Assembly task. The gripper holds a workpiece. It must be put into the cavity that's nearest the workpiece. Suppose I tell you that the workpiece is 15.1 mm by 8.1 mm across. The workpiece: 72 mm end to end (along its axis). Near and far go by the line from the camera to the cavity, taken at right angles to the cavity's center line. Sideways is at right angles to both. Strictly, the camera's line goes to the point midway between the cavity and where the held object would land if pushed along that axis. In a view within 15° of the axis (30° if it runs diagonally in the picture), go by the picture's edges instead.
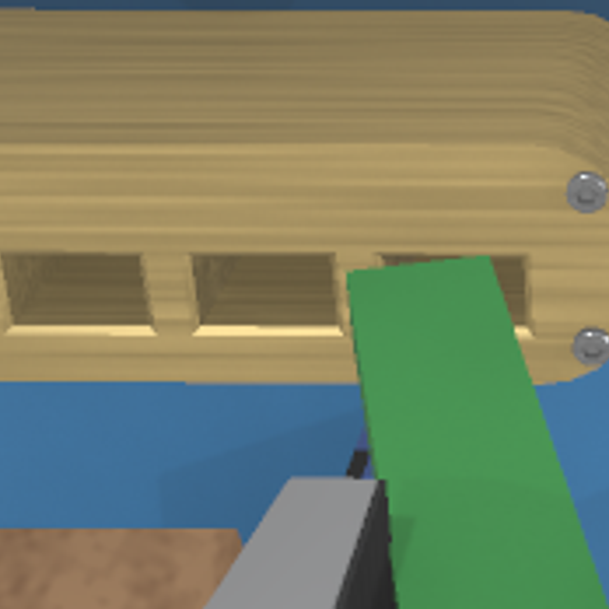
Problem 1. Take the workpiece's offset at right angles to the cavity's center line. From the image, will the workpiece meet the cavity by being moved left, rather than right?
No
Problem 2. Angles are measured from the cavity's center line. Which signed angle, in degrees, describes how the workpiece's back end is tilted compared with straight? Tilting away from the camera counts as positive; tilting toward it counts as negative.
-6°
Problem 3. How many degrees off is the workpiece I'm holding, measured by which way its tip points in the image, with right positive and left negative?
-14°
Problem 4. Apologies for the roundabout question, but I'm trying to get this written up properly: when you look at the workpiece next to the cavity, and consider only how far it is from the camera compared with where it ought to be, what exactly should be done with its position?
Move it farther from the camera
